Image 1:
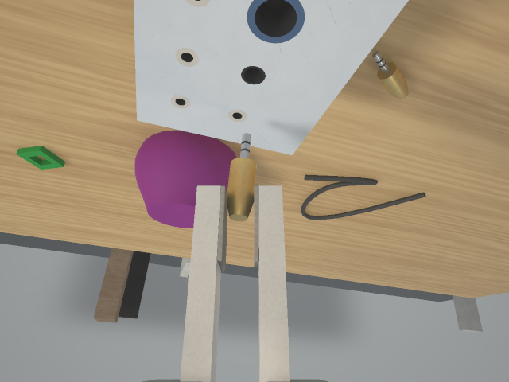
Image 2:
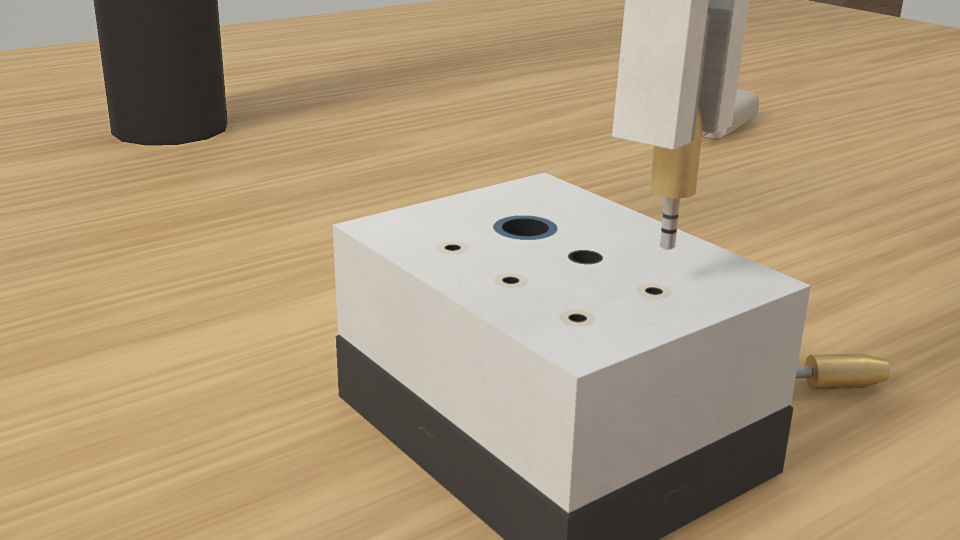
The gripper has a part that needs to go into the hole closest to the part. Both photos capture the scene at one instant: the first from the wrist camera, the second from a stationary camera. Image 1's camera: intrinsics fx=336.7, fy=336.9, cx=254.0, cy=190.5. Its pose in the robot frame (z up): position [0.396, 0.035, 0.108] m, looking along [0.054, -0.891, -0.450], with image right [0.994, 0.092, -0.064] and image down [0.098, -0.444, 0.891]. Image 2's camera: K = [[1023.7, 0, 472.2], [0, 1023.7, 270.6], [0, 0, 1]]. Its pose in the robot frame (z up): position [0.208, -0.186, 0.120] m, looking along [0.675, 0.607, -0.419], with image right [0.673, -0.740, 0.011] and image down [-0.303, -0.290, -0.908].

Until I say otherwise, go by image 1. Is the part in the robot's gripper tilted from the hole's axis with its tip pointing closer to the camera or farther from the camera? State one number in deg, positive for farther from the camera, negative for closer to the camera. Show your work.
Tip at (246, 134)
30 mm back along its center line: (239, 202)
If it were straight, that would be at (240, 202)
The difference has a component of 0.0 px farther from the camera
At about 1.16 px/mm, that's 0.0 / 1.16 = 0.0 mm
Its back end leans asin(0.0 / 30) = 0° that way
So: 0
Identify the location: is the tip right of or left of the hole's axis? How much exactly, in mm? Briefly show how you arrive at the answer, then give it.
Tip at (246, 134), hole at (237, 115)
Gap along the axis ≈ 9.3 mm
Pushed straight in, it lands at (248, 116)
Its miss has a component of 11.1 px right
Scale that way ≈ 2.43 px/mm
Offset = 11.1 / 2.43 = 4.6 mm
So: 4.6 mm right
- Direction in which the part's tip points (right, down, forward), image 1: [0.07, -0.89, 0.45]
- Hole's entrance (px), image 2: (653, 291)
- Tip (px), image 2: (667, 247)
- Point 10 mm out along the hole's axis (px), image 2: (657, 251)
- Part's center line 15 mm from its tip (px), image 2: (673, 186)
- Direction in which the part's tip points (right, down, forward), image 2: [-0.01, 0.91, 0.43]
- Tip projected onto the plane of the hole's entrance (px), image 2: (663, 284)
